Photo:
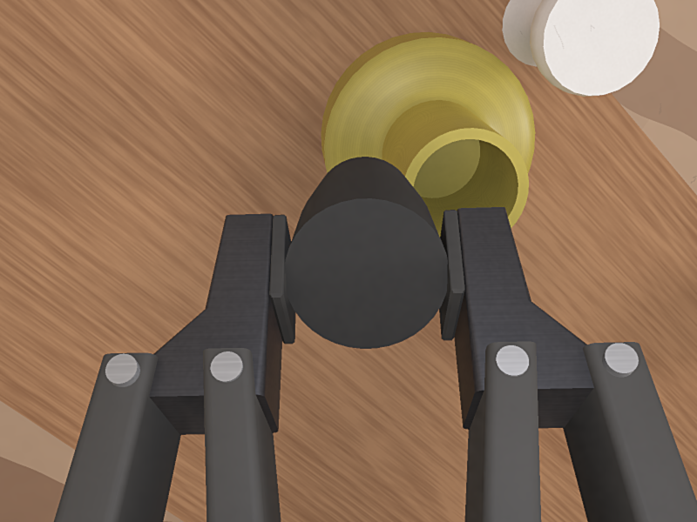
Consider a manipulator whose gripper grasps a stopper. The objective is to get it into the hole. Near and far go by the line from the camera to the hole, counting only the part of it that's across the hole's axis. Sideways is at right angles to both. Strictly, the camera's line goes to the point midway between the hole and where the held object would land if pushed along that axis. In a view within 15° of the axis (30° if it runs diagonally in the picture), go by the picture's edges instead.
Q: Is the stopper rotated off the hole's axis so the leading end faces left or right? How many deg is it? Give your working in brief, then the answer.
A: Leading end at (364, 204)
30 mm back along its center line: (365, 261)
If it were straight, that would be at (383, 259)
The difference has a component of 16.3 px left
At about 5.97 px/mm, that's 16.3 / 5.97 = 2.7 mm
Its back end leans asin(2.7 / 30) = 5° that way, so its leading end points right
So: right, 5°
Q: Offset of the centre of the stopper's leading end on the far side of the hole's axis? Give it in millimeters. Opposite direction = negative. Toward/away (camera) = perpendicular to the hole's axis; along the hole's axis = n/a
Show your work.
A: Leading end at (364, 204), hole at (465, 191)
Gap along the axis ≈ 24.2 mm
Pushed straight in, it lands at (353, 172)
Its miss has a component of 74.1 px towards the camera
Scale that way ≈ 3.97 px/mm
Offset = 74.1 / 3.97 = 18.7 mm
So: -18.7
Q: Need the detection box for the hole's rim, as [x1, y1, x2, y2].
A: [412, 139, 518, 241]
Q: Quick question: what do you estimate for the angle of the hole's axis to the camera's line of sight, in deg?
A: 22°
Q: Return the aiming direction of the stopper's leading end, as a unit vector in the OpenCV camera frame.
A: [0.02, -0.40, 0.92]
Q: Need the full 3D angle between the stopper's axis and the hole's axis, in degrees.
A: 6°
